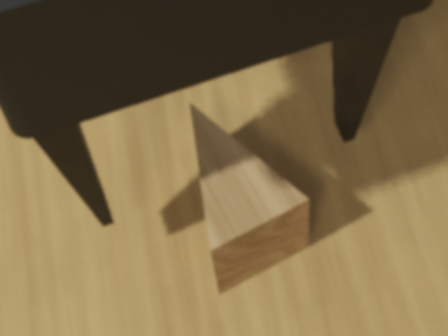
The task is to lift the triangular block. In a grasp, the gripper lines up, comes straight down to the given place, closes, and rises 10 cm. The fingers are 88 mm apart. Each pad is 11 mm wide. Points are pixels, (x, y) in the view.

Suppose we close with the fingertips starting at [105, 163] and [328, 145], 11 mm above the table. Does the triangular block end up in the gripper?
Yes.
